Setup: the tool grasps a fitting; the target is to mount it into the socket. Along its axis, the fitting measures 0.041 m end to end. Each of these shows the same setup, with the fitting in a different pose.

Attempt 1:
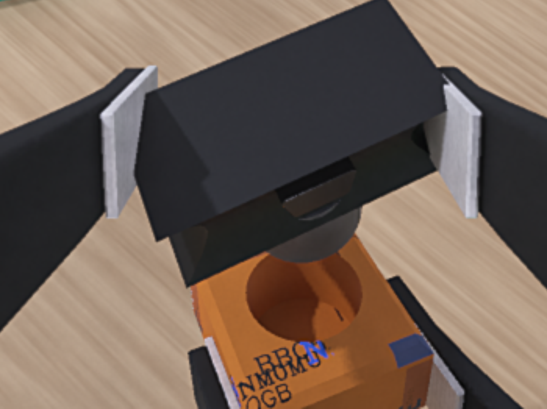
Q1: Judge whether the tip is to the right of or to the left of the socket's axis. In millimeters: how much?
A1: 0.4 mm left
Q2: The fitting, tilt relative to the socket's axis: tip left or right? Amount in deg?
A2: 5 degrees right
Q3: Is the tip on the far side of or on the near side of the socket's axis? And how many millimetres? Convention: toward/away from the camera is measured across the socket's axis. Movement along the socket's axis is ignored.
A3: 4.2 mm to the far side
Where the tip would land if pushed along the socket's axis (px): (302, 275)

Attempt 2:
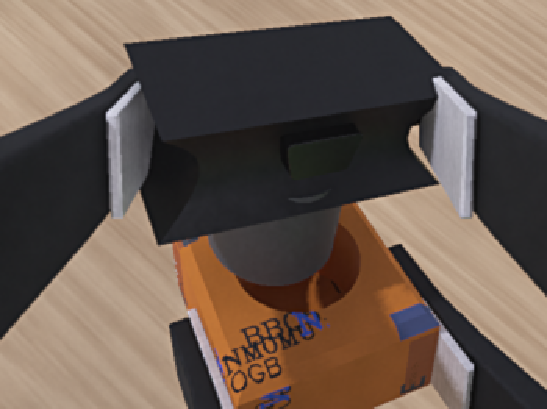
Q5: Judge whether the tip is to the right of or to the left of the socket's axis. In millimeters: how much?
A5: 5.4 mm left
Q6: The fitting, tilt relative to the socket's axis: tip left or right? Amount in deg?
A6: 7 degrees left
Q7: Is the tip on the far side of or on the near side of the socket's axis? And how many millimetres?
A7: 0.2 mm to the far side
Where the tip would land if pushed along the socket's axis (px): (270, 257)

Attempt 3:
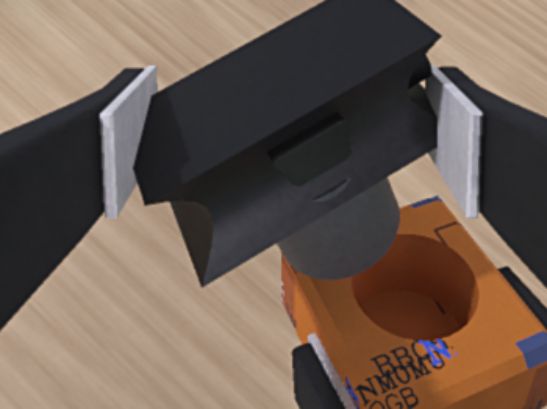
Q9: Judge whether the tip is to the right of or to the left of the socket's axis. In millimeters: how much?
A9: 16.1 mm left
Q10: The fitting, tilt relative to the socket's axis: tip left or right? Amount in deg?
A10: 19 degrees right
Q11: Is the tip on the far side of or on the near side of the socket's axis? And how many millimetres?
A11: 0.7 mm to the far side
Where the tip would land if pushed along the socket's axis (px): (338, 269)
